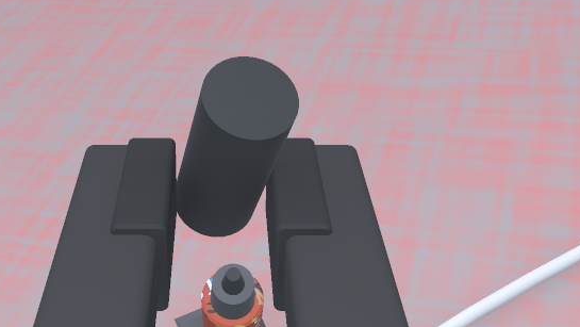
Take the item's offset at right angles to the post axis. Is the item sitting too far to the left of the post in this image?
Yes

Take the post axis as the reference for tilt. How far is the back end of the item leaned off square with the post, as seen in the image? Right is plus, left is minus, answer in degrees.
9°

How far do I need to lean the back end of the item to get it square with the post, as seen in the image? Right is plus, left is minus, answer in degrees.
-9°

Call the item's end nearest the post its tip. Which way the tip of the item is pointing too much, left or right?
It points too much to the left.

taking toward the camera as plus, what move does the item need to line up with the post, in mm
+1.8 mm

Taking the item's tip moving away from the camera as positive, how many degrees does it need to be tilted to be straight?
2°

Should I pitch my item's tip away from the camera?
Yes.
